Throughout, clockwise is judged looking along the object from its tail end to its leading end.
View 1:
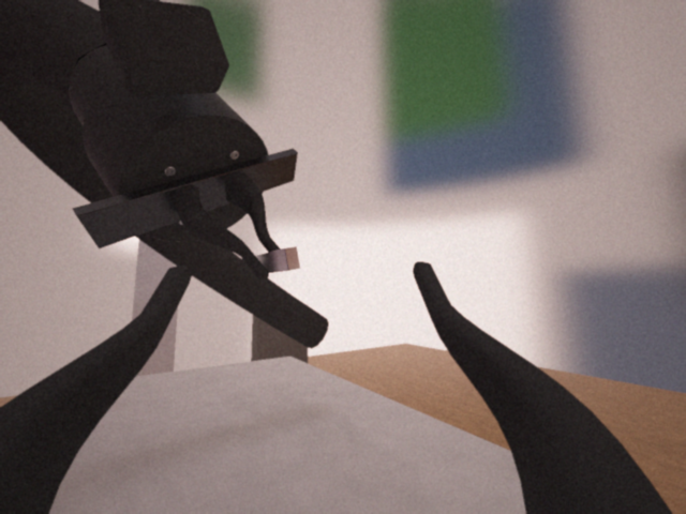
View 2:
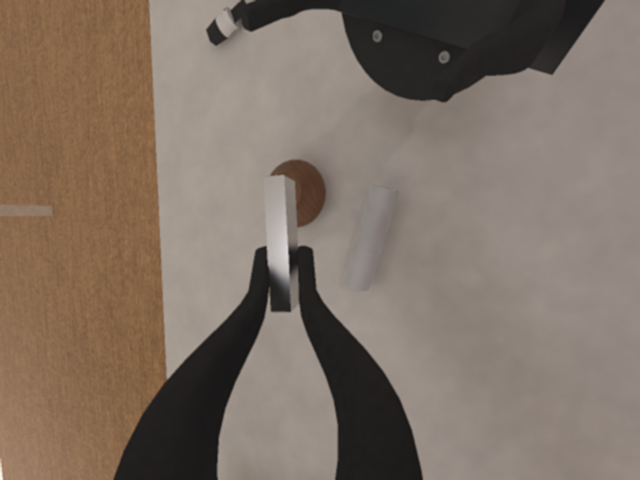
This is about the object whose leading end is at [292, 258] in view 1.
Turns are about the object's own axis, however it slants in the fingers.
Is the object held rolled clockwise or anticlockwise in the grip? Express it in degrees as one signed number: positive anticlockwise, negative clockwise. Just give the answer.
17
